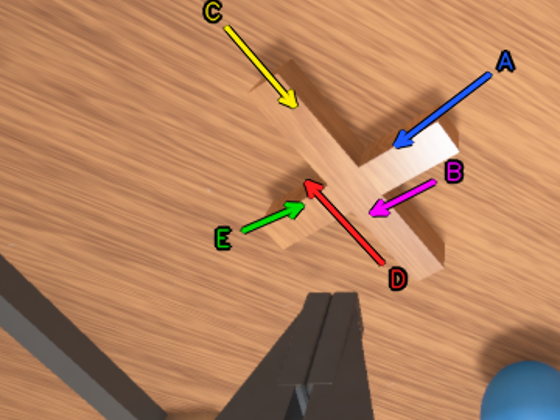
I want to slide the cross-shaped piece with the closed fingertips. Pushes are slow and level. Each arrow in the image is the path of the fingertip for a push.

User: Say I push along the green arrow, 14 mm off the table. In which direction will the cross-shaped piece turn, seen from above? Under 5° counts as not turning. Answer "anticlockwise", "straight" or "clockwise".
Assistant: straight
